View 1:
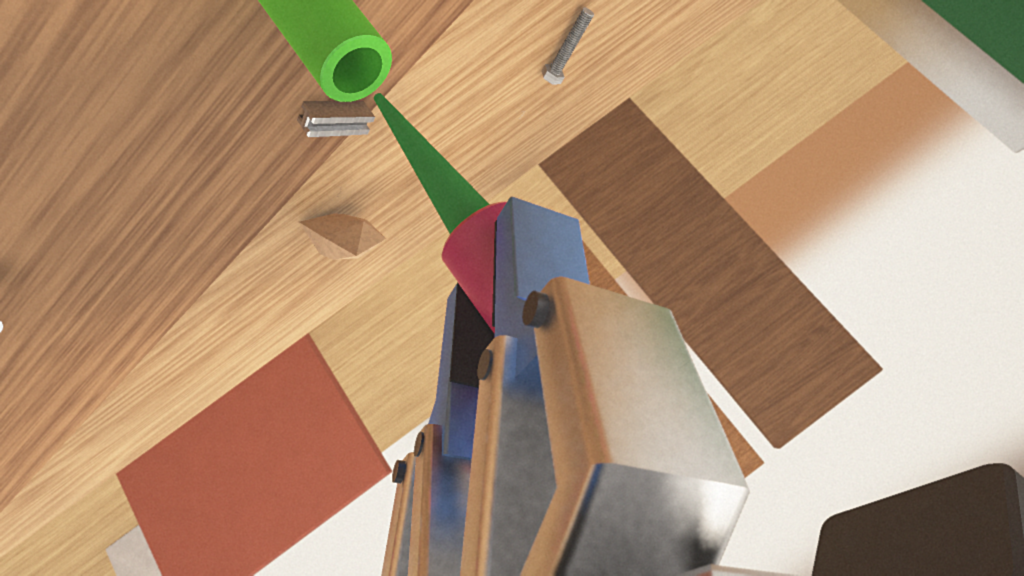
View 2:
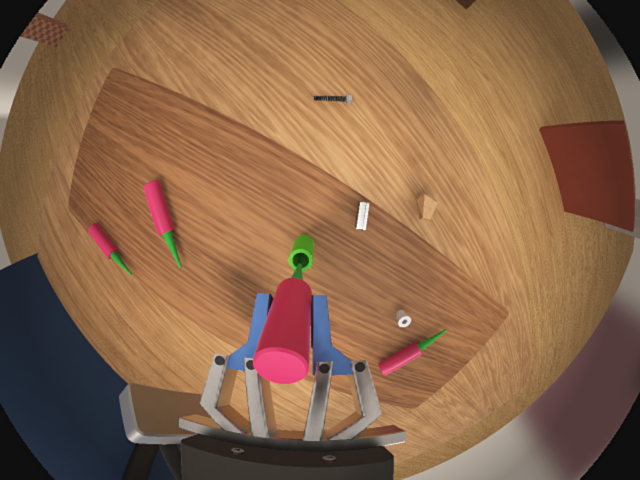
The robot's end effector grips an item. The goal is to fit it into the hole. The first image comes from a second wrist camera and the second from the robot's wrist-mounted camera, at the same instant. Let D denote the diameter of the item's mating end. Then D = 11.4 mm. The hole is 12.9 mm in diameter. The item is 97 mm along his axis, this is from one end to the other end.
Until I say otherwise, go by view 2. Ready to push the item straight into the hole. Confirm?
Yes. It's lined up and straight, so push it straight in.
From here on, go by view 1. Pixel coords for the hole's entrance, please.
[358, 71]
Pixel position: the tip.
[377, 96]
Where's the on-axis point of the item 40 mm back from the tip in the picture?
[474, 224]
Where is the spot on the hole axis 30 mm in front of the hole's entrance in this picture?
[426, 161]
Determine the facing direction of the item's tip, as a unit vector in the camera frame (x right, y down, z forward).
[-0.58, -0.77, 0.27]
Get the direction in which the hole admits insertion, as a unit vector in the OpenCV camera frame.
[-0.58, -0.77, 0.27]
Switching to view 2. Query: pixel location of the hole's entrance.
[300, 260]
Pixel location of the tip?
[299, 264]
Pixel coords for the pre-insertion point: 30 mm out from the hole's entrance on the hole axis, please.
[297, 277]
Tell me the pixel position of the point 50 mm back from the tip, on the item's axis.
[292, 300]
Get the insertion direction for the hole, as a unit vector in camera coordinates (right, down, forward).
[0.00, -0.25, 0.97]
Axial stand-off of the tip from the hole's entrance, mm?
9.0 mm
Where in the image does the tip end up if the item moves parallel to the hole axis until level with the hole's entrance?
[300, 260]
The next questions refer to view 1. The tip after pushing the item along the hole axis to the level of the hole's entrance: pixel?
[358, 71]
